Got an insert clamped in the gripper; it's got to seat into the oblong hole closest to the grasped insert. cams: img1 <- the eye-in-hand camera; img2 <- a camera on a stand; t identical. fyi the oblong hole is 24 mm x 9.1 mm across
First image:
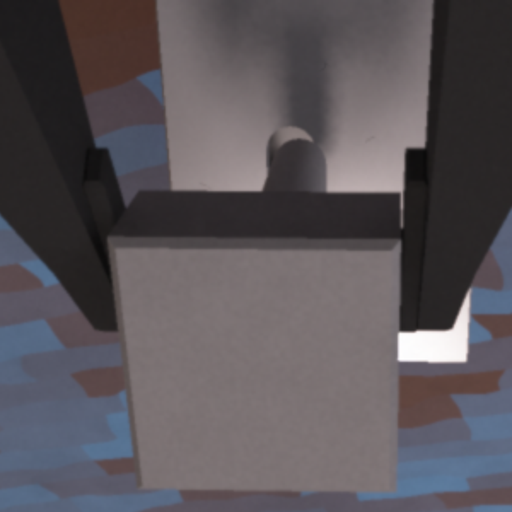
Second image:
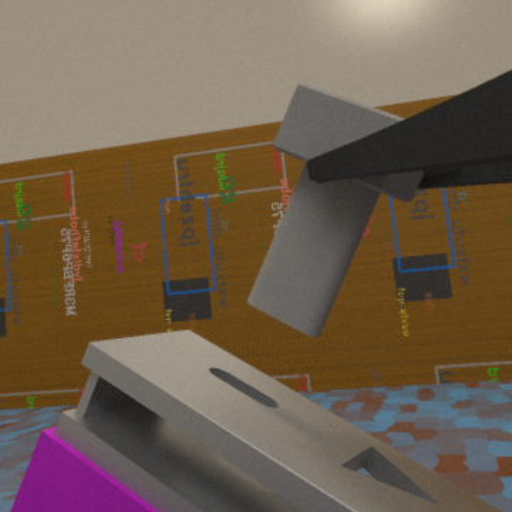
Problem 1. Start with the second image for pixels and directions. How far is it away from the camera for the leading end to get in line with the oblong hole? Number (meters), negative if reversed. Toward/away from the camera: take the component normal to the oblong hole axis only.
0.004

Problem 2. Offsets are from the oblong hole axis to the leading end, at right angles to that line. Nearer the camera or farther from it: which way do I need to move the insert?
Farther from it.

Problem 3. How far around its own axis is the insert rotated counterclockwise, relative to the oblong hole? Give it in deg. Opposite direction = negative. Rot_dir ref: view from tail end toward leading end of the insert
0

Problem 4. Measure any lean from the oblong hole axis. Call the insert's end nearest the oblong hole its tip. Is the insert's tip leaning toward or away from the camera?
It's leaning toward the camera.

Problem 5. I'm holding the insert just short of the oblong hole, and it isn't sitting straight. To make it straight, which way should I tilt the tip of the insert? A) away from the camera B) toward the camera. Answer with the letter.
A

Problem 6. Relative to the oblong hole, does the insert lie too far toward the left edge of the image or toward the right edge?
It lies too far toward the right edge.

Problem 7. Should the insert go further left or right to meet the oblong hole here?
left
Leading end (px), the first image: [301, 210]
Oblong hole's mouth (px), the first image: [291, 191]
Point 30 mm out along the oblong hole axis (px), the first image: [282, 244]
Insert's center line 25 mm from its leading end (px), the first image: [288, 261]
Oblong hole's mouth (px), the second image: [243, 387]
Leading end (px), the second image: [282, 318]
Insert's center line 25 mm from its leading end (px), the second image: [316, 239]
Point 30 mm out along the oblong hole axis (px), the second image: [281, 295]
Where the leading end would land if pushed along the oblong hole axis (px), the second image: [250, 395]
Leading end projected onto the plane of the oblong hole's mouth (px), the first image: [307, 169]
